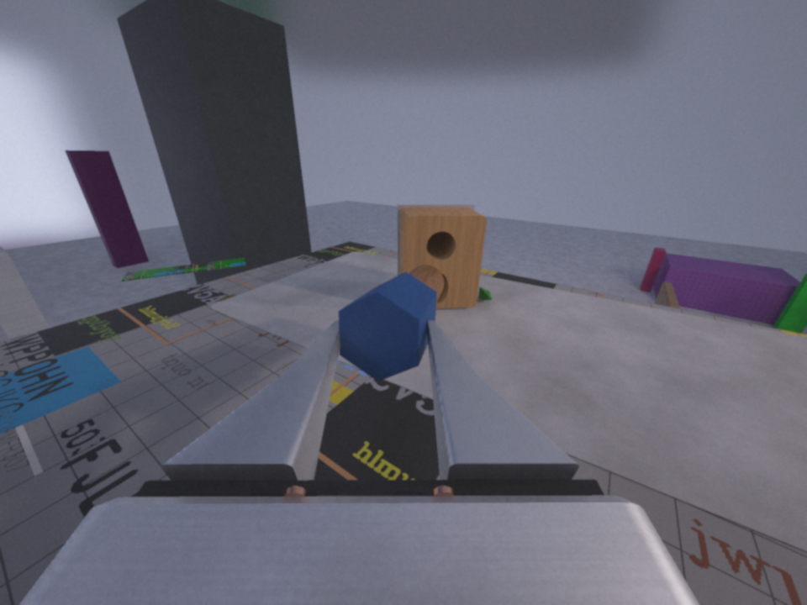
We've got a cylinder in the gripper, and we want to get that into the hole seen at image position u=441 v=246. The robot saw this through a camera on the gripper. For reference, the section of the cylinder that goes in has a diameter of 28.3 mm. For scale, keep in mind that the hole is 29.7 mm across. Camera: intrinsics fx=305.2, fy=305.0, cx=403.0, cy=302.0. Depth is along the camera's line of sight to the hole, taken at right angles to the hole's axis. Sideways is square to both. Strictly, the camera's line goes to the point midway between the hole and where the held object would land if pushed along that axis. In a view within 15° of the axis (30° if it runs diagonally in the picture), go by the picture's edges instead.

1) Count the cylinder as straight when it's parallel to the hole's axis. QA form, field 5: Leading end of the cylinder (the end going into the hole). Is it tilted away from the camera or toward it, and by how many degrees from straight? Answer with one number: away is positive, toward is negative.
18°
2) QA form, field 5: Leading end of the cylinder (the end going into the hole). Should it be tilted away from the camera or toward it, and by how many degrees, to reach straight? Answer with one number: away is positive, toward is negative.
-18°
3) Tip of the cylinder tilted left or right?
Right
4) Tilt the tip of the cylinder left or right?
Left
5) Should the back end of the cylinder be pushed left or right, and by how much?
Right, 11°
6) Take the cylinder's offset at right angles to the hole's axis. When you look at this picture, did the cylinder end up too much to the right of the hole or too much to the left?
left
